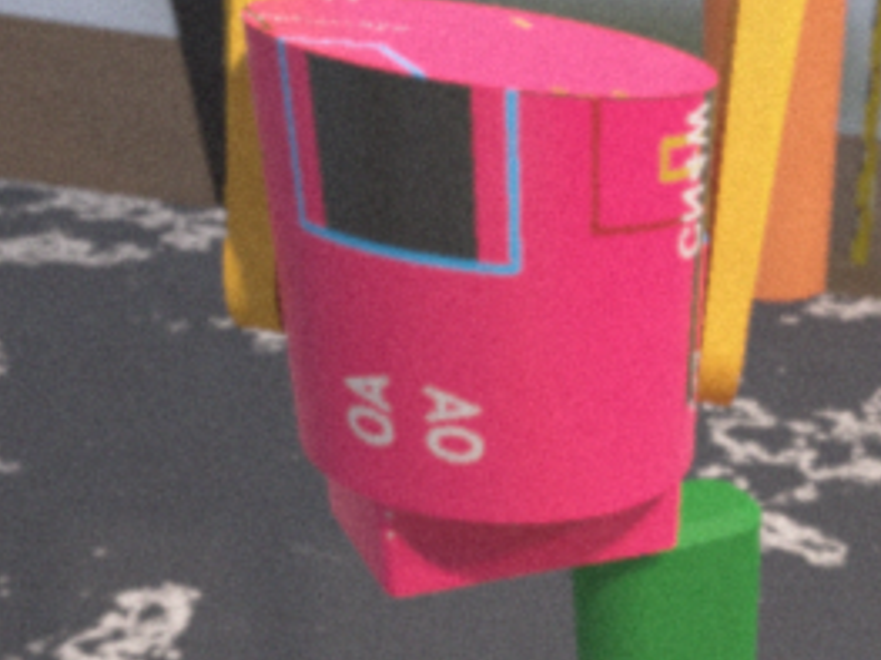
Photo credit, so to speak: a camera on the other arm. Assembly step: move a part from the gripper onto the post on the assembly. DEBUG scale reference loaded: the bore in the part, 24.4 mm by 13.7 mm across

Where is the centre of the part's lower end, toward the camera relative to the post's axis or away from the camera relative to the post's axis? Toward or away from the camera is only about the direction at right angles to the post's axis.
Toward
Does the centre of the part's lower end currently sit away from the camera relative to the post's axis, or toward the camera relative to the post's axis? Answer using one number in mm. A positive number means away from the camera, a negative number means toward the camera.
-6
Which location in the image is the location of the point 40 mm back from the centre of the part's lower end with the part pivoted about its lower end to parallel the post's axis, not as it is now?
[465, 107]
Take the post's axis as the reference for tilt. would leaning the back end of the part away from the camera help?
no
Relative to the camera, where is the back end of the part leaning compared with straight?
Away from the camera
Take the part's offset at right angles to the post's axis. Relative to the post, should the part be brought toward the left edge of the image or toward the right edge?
It should be brought toward the right edge.
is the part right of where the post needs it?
no
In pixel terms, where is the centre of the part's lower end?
[508, 528]
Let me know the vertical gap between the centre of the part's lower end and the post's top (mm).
1 mm
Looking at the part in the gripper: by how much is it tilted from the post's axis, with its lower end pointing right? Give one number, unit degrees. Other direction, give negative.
-3
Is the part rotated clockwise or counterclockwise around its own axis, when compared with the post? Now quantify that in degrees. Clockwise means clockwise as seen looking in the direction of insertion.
0 degrees
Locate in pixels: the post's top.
[667, 506]
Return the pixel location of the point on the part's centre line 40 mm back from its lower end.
[495, 107]
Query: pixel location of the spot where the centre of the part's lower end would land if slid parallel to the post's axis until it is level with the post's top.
[509, 537]
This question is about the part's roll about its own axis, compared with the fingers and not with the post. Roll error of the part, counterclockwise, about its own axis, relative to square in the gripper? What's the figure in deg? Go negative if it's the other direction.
26
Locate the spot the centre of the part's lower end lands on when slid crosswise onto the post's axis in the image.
[667, 497]
